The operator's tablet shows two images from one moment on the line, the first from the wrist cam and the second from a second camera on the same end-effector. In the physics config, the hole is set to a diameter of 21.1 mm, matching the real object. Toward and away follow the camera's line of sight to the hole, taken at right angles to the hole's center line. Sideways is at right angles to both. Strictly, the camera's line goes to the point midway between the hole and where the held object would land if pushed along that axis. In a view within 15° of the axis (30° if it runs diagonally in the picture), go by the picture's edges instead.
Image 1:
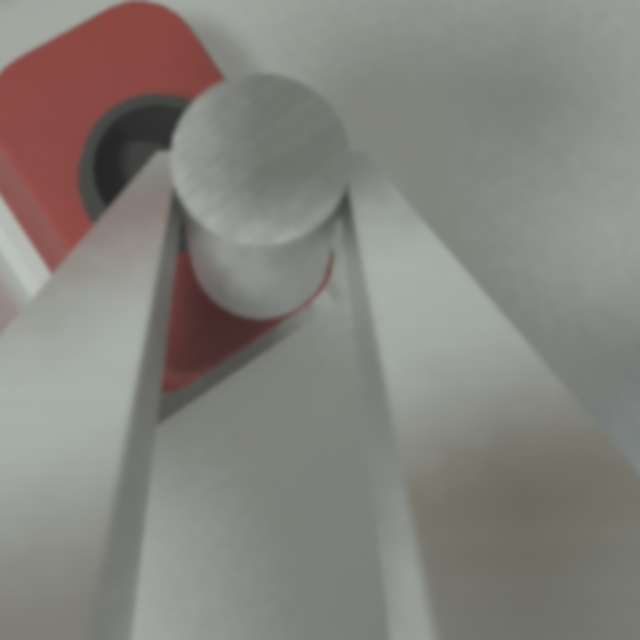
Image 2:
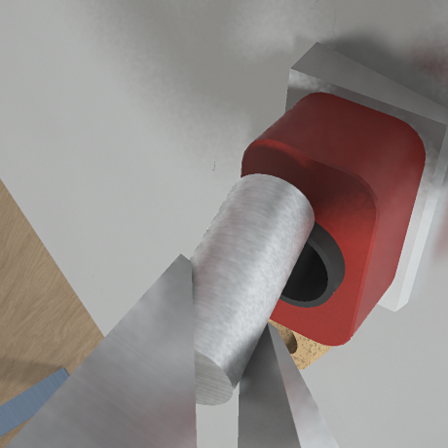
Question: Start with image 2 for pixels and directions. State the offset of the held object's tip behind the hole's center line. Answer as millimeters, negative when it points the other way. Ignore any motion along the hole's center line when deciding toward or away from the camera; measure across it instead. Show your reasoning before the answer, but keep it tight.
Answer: Image 2: leading end at (271, 209), hole at (289, 267)
Image 1: leading end at (260, 249), hole at (161, 169)
Let g be the gap along the axis, d the offset away from image 2's camera, and s the offset to the right in image 2
s ≈ -12.7 mm
In image 2 it looks -7.1 mm out along the axis: 0.74 g + 0.67 d + 0.03 s = -7.1
In image 1 it looks 18.9 mm across the axis (right is positive): -0.59 d - 0.81 s = 18.9
Solving: g = 4.1 mm, d = -14.6 mm
Final answer: -14.6

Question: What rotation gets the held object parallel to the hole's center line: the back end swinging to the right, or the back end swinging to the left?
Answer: Left

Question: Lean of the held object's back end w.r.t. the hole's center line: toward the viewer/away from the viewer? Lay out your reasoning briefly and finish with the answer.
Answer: If it were straight, the held object would be seen about 46° from end-on
It's seen about 49° from end-on
Its back end leans 49 - 46 = 3° away from the viewer, so its leading end points toward the viewer
Final answer: Away
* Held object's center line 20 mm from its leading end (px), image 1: (260, 217)
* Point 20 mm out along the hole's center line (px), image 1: (183, 131)
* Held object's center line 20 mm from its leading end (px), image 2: (238, 271)
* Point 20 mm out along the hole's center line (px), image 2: (247, 314)
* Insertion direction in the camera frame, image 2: [0.55, -0.58, 0.60]
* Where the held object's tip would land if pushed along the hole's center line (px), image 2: (280, 199)
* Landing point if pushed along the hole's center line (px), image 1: (254, 255)

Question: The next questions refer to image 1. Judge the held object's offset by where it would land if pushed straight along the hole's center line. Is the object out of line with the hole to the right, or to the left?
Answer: right
